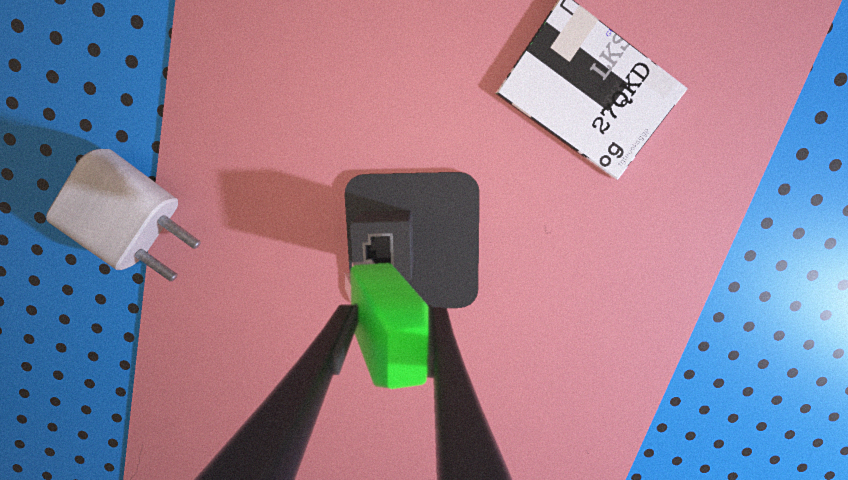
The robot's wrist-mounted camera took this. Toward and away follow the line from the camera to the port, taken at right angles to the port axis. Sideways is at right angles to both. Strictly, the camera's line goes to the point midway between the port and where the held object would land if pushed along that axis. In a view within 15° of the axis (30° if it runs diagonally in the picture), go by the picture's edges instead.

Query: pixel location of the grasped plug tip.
(362, 279)

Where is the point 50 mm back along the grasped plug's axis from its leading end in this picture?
(404, 352)

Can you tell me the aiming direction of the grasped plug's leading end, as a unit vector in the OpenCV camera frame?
[-0.29, -0.24, 0.93]

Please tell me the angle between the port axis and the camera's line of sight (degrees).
15°

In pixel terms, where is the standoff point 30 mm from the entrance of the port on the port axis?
(371, 275)

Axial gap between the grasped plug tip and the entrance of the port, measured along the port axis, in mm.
32 mm

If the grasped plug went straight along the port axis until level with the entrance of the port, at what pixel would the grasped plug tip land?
(374, 253)

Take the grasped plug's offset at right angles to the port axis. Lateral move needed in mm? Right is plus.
2 mm

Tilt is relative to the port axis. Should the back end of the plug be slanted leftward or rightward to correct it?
It should be slanted leftward.

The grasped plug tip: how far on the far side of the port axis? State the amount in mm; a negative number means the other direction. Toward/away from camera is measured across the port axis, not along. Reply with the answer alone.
2
